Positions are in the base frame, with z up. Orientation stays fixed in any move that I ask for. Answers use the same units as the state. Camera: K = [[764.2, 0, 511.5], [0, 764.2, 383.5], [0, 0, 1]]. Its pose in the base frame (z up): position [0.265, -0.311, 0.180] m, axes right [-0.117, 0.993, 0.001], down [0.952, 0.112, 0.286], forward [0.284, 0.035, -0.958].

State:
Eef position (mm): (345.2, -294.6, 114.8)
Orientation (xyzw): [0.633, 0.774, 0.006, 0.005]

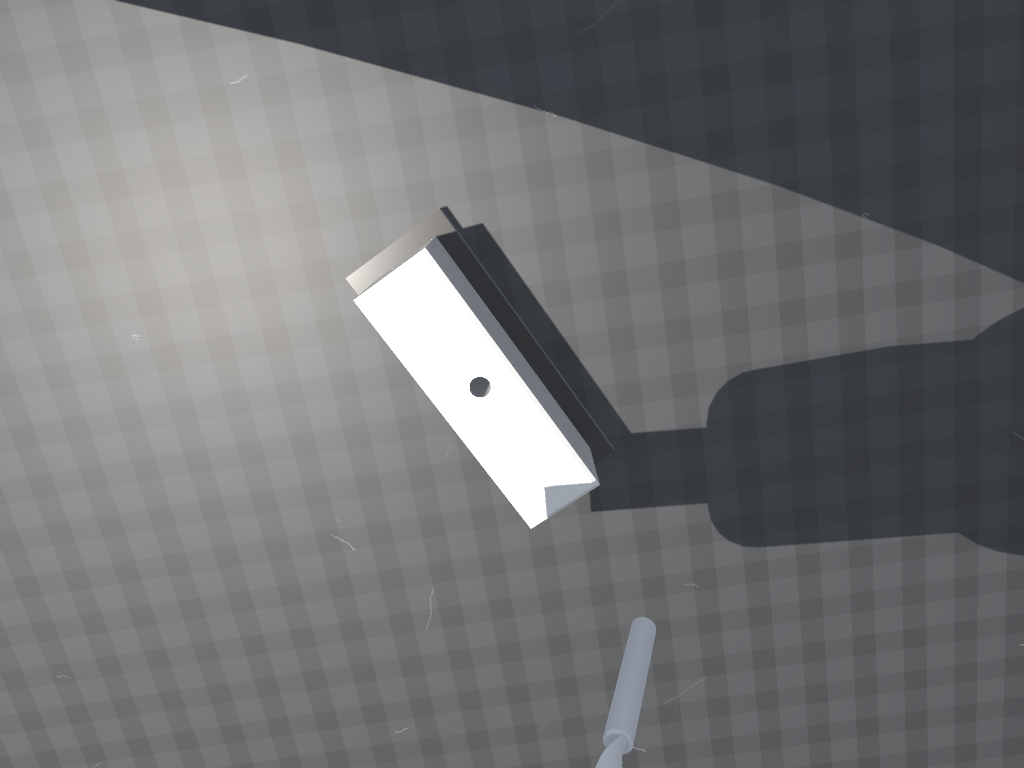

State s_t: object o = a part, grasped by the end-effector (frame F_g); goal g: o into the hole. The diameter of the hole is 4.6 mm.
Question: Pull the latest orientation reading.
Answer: [0.633, 0.774, 0.006, 0.005]
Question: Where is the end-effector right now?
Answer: (345.2, -294.6, 114.8)
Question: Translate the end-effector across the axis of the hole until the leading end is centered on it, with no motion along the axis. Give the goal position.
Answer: (315.9, -328.2, 114.8)
